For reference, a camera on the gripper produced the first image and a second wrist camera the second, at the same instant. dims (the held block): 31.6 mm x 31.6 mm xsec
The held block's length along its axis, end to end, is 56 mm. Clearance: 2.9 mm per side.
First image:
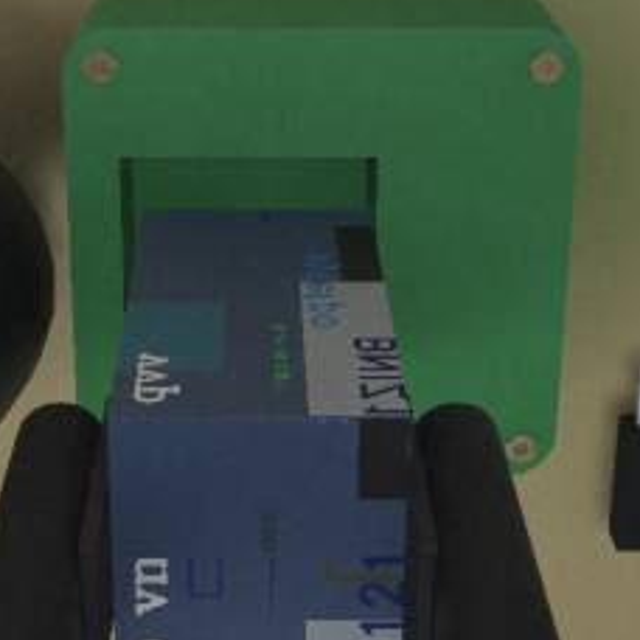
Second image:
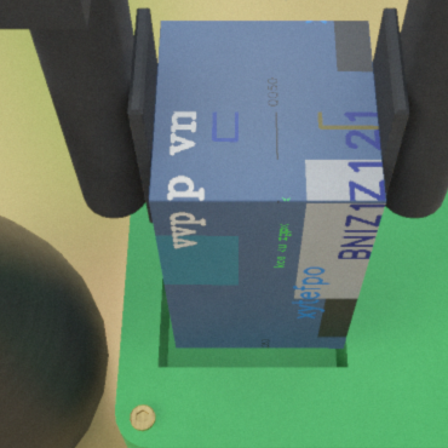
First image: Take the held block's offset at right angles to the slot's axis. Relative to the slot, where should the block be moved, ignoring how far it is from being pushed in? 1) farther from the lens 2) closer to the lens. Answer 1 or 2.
2

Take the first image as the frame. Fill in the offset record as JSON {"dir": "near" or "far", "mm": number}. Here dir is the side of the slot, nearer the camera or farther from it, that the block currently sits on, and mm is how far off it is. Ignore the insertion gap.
{"dir": "far", "mm": 2}

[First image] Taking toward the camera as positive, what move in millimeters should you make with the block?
2 mm

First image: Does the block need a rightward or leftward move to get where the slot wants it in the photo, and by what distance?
Leftward, 1 mm
